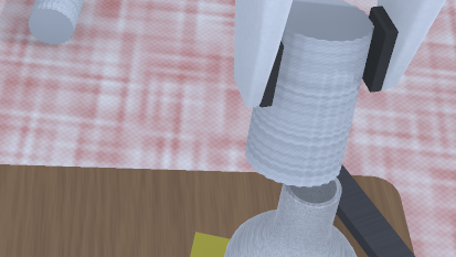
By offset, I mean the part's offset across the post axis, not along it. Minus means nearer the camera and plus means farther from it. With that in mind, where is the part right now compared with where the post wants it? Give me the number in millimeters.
+1 mm

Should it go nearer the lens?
Yes

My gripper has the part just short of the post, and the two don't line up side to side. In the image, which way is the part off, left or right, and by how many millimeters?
Left, 5 mm

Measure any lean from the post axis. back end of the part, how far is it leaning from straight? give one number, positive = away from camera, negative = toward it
+14°
